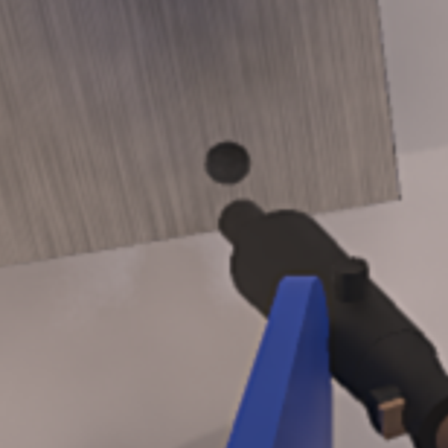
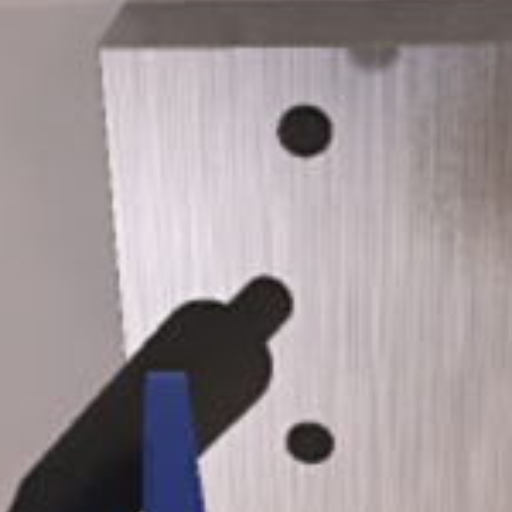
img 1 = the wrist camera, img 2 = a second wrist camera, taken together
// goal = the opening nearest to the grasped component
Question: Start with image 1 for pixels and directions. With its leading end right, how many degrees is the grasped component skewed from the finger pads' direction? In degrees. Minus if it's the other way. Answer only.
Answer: -28
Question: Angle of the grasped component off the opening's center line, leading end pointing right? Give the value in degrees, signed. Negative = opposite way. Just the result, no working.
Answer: -16
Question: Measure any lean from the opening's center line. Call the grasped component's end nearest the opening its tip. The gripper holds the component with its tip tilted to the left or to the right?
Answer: The tip is tilted to the left.
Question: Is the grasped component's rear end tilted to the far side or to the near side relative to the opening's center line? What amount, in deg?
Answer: 0°
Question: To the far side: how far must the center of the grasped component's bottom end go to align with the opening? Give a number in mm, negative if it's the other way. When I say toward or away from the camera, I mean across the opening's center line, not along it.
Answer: 4.2
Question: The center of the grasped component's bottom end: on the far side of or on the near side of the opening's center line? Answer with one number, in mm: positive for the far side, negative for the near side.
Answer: -4.2
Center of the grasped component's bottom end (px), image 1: (239, 220)
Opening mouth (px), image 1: (227, 163)
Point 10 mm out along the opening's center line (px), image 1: (235, 202)
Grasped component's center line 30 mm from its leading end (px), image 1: (387, 364)
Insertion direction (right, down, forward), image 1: [-0.21, -0.53, 0.82]
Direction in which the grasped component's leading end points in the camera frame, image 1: [-0.48, -0.46, 0.75]
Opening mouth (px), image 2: (304, 131)
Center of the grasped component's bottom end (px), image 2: (269, 299)
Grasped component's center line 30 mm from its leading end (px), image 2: (74, 502)
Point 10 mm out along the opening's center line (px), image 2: (290, 177)
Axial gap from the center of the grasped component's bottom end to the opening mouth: 23.3 mm
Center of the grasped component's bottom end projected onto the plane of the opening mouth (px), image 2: (305, 178)
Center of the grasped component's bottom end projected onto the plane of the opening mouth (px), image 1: (220, 125)
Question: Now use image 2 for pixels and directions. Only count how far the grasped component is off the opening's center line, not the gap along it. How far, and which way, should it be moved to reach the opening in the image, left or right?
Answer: 1.3 mm left
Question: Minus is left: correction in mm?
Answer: -1.3 mm
